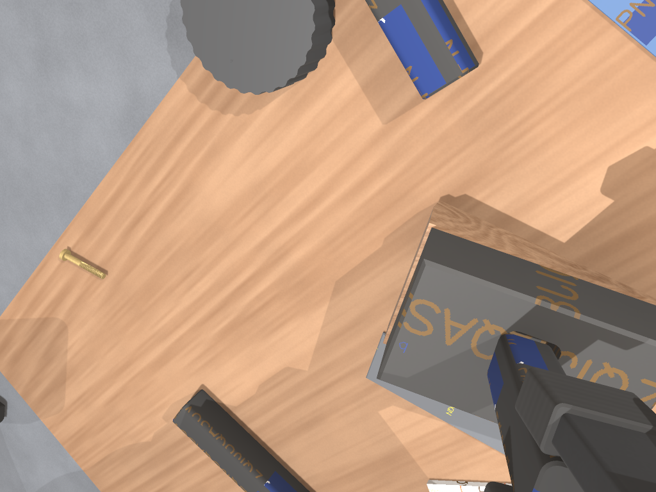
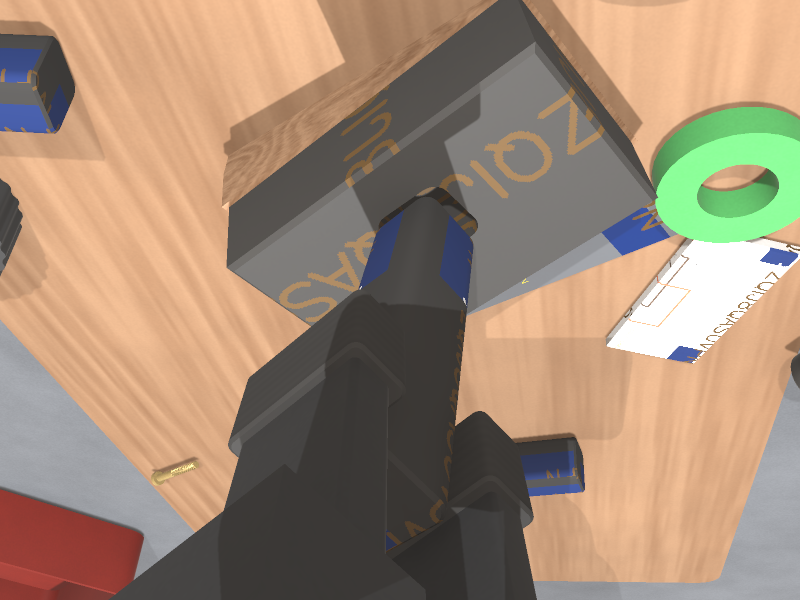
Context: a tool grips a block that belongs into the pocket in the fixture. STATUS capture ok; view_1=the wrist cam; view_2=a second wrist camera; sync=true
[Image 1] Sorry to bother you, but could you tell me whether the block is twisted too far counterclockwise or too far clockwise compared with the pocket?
Counterclockwise
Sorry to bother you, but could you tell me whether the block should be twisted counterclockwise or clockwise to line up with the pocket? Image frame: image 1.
Clockwise
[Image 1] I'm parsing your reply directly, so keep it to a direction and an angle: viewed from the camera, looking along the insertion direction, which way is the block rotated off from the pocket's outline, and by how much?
counterclockwise 3°
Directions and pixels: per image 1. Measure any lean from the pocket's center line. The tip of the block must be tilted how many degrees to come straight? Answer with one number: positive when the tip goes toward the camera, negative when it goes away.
+19°
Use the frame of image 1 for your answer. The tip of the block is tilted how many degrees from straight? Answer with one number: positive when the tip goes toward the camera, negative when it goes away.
-19°
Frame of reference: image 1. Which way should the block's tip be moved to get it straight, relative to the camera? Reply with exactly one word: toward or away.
toward
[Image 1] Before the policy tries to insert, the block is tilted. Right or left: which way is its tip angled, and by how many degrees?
Left, 7 degrees
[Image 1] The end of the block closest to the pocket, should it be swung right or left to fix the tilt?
It should be swung right.
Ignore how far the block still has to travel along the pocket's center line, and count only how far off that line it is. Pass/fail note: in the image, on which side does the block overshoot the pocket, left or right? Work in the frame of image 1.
Left
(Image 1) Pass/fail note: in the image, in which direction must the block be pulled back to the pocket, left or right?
Right
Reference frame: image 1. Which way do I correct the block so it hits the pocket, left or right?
right
